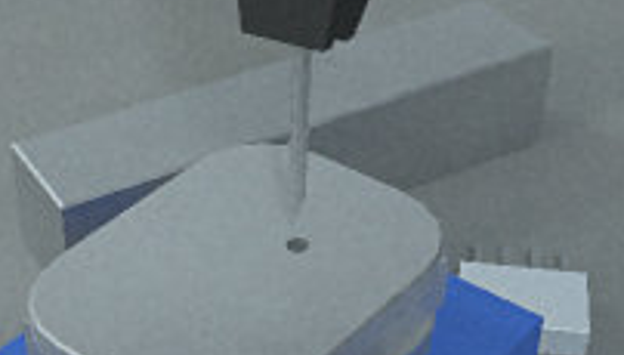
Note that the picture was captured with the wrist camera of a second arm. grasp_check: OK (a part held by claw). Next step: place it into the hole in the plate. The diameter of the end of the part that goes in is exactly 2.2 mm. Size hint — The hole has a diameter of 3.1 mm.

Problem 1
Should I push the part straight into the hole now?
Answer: Yes. It's lined up and straight, so slide it straight in.
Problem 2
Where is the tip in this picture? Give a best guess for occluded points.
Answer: (296, 218)
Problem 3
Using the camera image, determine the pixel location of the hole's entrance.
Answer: (297, 245)
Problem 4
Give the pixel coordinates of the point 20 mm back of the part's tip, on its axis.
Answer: (300, 84)
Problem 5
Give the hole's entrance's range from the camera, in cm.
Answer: 18.1 cm
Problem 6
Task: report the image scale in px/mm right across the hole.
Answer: 7.8
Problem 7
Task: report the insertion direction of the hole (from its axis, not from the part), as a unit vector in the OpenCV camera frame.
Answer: [0.05, 0.78, 0.62]
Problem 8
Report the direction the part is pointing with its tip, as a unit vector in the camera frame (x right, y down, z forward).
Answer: [0.06, 0.78, 0.62]
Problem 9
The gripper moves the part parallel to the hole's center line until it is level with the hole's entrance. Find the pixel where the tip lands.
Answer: (295, 245)
